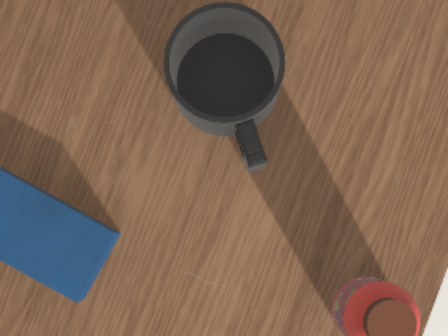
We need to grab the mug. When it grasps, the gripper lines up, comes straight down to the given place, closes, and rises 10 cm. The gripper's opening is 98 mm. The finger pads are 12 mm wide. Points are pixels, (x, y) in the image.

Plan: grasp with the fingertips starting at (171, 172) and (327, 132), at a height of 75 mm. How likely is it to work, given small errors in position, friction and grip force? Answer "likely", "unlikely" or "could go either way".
could go either way
